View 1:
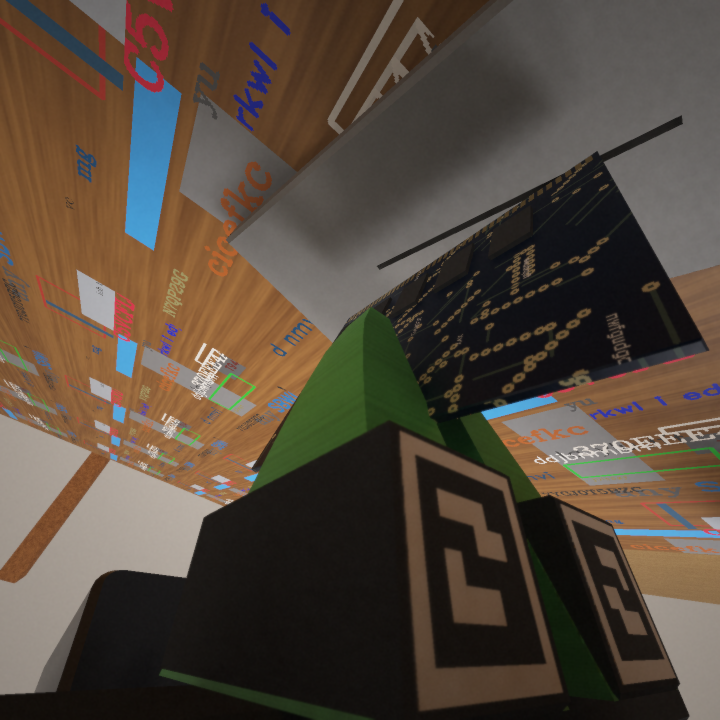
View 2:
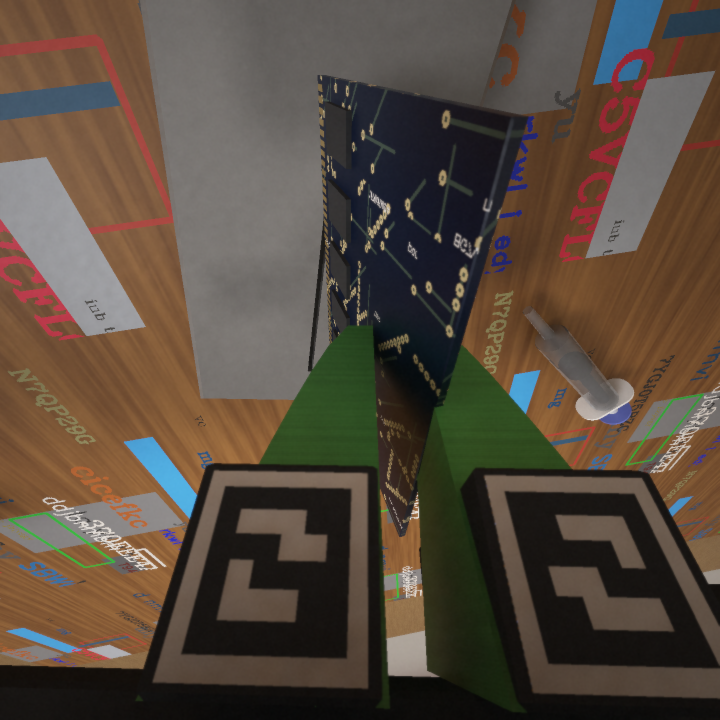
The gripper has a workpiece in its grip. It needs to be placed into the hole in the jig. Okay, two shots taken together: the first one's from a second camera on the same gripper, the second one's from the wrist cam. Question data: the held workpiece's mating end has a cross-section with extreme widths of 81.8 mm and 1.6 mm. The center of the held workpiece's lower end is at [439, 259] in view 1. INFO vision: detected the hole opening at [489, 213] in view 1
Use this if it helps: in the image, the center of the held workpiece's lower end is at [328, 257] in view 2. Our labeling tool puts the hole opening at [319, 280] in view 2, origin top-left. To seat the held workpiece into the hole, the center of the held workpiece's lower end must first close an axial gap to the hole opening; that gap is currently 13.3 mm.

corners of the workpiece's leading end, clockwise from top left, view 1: [352, 315], [587, 157], [590, 163], [355, 319]
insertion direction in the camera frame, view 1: [0.27, -0.77, 0.57]
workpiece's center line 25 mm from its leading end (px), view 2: [354, 302]
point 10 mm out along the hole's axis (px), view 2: [321, 294]
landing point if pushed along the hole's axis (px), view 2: [324, 241]
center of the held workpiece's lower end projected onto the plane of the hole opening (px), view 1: [445, 234]
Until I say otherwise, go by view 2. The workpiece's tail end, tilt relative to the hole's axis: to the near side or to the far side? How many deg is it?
5° to the far side
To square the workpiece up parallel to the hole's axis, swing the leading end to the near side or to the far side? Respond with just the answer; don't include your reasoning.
far side
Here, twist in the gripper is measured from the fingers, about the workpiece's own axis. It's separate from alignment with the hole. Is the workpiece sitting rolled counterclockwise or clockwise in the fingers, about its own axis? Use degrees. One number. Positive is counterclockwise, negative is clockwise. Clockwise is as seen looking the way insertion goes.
-1
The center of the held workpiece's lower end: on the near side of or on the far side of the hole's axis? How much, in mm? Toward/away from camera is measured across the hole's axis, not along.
13.3 mm to the near side
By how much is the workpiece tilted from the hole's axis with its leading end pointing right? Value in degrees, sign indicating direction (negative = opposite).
-9
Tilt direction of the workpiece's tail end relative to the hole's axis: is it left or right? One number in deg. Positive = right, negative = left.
9
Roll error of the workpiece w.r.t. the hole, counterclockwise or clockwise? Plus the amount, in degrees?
9° counterclockwise
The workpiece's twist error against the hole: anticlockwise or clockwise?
The twist error is anticlockwise.
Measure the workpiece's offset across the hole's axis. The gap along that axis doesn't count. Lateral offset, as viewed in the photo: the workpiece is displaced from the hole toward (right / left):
Right
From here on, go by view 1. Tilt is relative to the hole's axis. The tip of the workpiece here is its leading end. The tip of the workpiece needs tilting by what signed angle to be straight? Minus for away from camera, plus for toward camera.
+10°
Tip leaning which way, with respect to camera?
Away from the camera.
